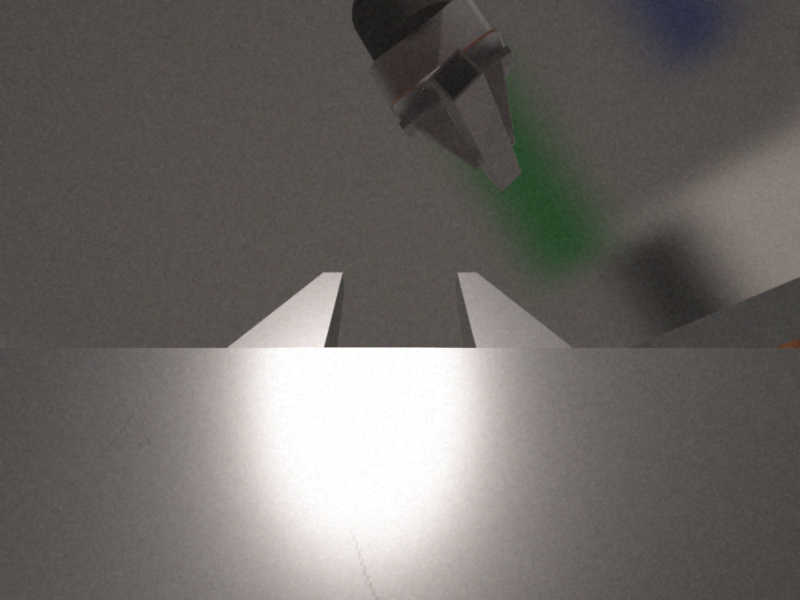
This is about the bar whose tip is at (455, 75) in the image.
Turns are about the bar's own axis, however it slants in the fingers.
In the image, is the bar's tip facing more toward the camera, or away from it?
Toward

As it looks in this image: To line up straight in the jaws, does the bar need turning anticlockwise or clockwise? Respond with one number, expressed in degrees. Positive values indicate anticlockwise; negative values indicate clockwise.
-11

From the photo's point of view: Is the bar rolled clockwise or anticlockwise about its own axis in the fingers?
Anticlockwise

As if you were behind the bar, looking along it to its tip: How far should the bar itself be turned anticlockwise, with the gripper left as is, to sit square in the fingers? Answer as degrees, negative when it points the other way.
+11
